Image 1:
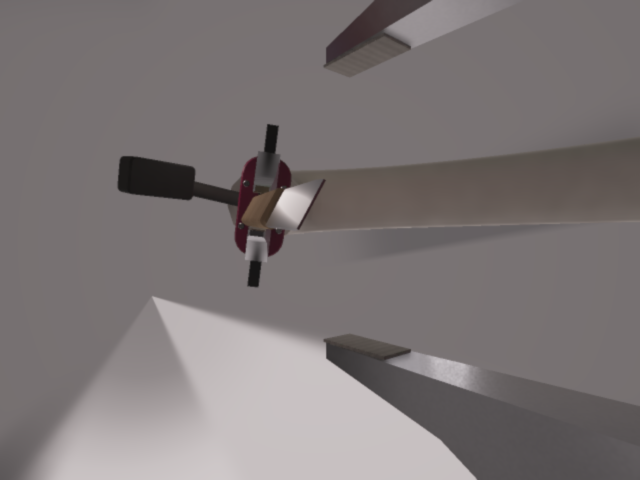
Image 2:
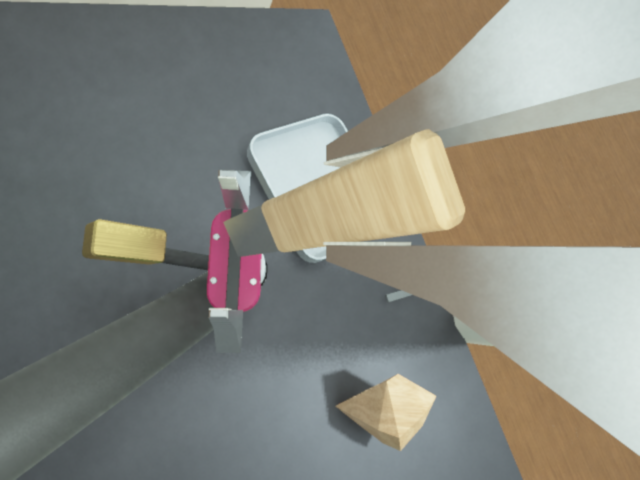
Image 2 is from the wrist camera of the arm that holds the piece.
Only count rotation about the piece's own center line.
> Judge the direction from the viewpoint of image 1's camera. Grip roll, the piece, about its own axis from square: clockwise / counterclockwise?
Clockwise

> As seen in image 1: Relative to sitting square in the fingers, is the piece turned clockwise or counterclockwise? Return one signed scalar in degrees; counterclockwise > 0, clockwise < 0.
-22

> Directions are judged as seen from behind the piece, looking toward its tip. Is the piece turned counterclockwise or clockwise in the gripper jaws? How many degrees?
Counterclockwise, 22 degrees

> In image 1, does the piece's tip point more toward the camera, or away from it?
Toward

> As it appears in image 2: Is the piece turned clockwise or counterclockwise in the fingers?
Counterclockwise
